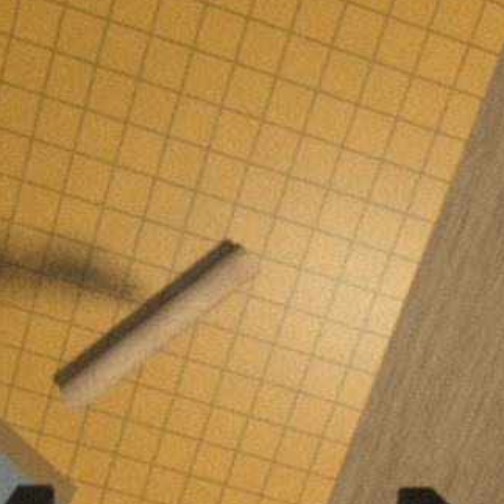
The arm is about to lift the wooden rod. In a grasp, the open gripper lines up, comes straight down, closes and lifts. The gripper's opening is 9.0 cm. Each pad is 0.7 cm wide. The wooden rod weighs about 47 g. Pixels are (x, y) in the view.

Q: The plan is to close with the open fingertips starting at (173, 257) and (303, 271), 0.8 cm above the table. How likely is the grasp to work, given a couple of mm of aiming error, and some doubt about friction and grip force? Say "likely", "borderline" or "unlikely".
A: unlikely
